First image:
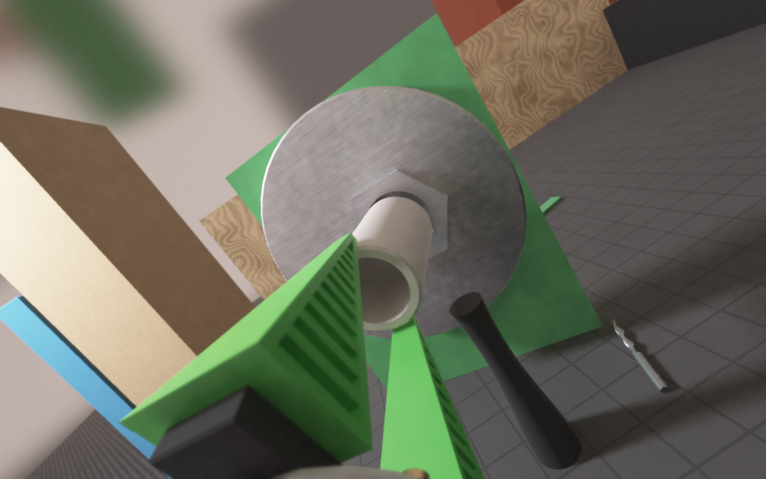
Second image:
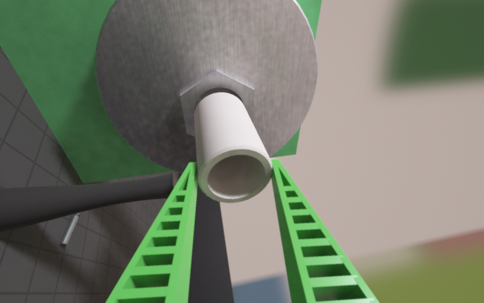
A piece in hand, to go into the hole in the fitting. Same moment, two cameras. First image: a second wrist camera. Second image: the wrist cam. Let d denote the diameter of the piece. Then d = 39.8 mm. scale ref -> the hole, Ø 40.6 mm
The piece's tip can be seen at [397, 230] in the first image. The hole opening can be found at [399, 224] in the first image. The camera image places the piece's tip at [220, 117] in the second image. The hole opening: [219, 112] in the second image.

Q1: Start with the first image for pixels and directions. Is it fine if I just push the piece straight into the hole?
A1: Yes. It's lined up and straight, so push it straight in.
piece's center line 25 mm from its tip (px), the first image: [390, 247]
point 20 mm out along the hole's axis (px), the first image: [394, 236]
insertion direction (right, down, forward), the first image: [0.18, -0.39, 0.90]
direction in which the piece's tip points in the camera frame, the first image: [0.18, -0.39, 0.90]
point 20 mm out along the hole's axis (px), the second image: [223, 124]
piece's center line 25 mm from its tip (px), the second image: [225, 134]
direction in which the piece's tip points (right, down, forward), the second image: [-0.20, -0.58, 0.79]
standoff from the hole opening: 8.8 mm
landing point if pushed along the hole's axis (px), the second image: [219, 112]
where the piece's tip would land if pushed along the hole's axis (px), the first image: [399, 224]
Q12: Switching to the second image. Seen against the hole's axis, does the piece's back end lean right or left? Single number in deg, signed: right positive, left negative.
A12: 0
